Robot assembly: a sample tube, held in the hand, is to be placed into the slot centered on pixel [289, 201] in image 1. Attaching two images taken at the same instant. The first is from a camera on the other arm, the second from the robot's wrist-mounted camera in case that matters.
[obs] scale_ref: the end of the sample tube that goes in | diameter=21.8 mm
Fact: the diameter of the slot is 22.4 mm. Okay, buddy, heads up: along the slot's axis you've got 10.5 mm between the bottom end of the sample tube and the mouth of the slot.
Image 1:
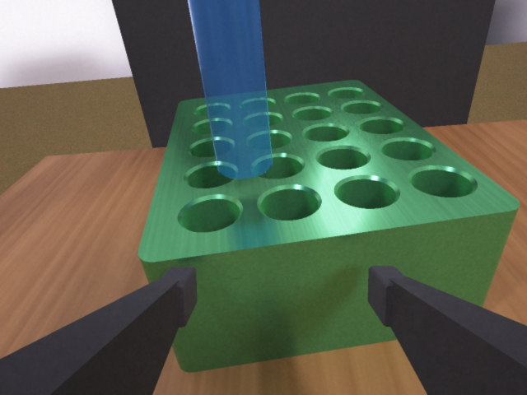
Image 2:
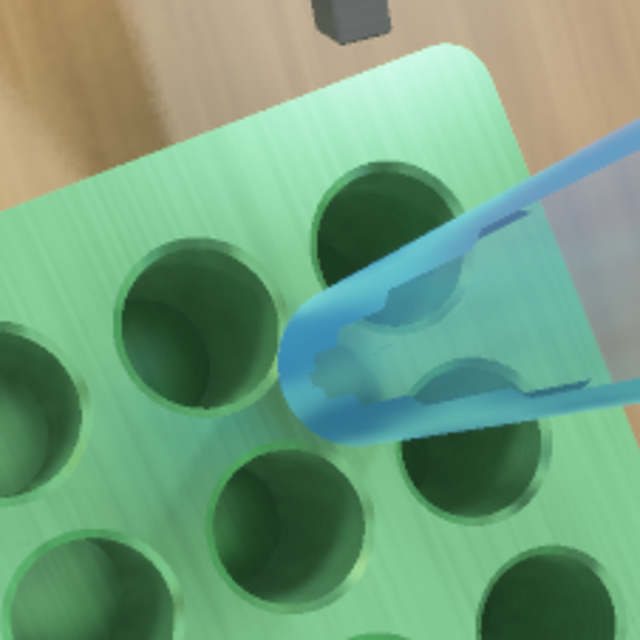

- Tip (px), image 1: (245, 166)
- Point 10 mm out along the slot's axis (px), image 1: (287, 178)
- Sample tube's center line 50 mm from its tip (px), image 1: (227, 29)
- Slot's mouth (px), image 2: (203, 327)
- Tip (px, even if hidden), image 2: (353, 366)
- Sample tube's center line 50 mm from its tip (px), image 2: (476, 325)
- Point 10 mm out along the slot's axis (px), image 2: (216, 319)
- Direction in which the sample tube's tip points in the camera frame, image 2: [-0.33, -0.04, 0.94]
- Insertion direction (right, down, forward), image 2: [-0.33, -0.04, 0.94]
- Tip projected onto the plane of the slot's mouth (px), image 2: (334, 373)
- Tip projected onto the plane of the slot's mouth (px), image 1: (248, 189)
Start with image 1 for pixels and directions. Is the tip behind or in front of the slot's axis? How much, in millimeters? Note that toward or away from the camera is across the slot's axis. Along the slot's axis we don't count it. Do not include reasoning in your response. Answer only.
Behind, 12 mm
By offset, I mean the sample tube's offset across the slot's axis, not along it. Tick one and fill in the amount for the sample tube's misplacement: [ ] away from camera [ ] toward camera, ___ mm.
Away from camera, 12 mm
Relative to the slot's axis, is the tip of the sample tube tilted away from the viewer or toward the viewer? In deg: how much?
0 degrees
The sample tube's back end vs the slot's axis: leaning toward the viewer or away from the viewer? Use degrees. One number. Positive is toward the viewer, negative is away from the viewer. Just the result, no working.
0
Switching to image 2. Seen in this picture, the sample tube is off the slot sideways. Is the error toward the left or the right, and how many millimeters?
Toward the right, 19 mm
